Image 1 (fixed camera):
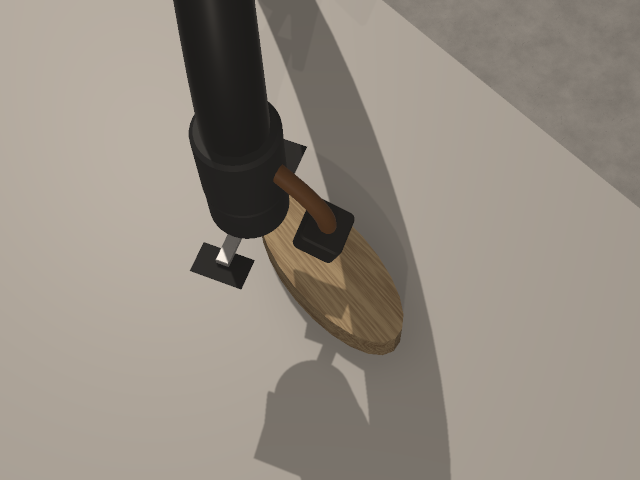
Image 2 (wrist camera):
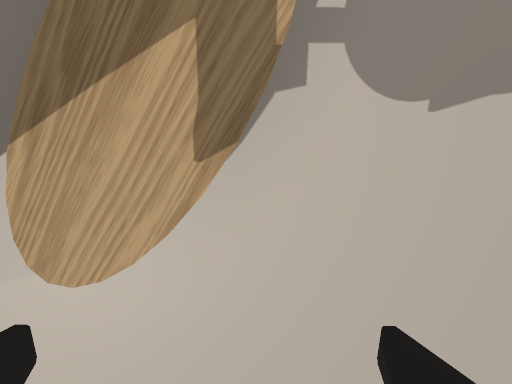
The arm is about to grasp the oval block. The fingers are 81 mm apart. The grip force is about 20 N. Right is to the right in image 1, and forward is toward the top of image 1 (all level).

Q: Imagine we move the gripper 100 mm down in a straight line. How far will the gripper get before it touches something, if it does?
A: About 69 mm
